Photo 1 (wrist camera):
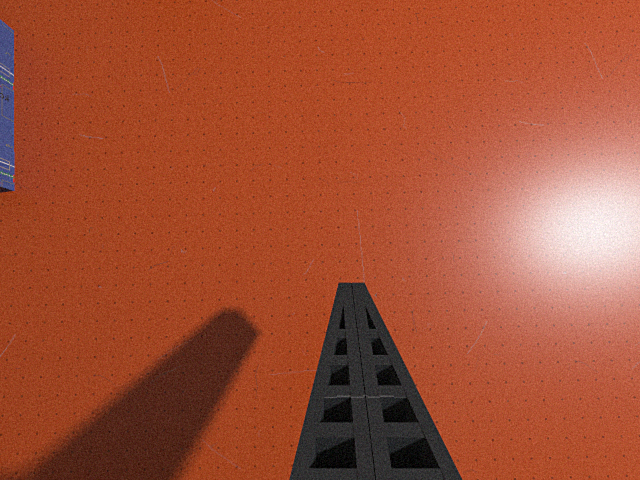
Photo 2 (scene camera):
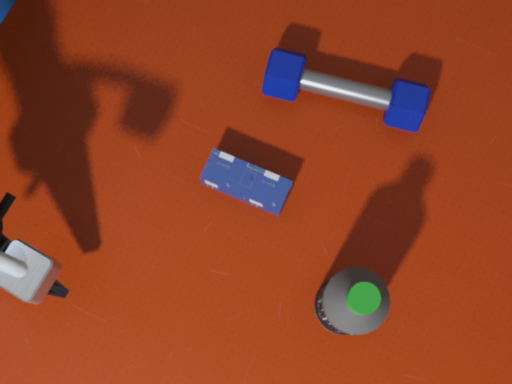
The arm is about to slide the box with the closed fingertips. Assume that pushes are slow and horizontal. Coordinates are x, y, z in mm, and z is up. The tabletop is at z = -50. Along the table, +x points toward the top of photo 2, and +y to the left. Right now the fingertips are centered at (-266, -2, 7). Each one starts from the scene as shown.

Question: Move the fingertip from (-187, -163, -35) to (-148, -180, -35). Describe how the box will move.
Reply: It slides, and turns clockwise by about 25° (seen from above).

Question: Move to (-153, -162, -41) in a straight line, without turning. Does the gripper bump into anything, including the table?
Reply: Yes.

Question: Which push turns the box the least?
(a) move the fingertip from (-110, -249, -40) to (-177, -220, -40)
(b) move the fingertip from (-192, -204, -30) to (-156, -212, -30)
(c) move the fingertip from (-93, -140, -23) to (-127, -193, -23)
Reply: (c)

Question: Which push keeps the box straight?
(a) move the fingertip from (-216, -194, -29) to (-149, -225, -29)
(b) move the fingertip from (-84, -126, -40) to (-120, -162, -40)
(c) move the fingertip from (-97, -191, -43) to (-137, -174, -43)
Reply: (b)

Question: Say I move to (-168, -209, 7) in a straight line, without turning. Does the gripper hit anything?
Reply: No
